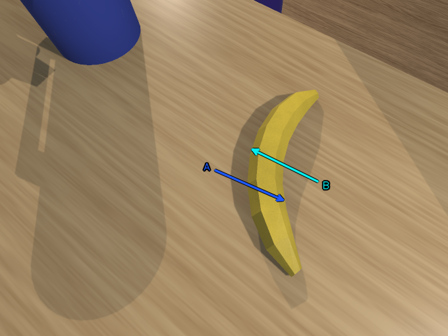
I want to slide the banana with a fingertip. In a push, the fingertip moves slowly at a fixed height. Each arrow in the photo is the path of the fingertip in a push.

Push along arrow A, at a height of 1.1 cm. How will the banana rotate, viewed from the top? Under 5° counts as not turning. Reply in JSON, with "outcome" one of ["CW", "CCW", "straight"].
{"outcome": "CCW"}
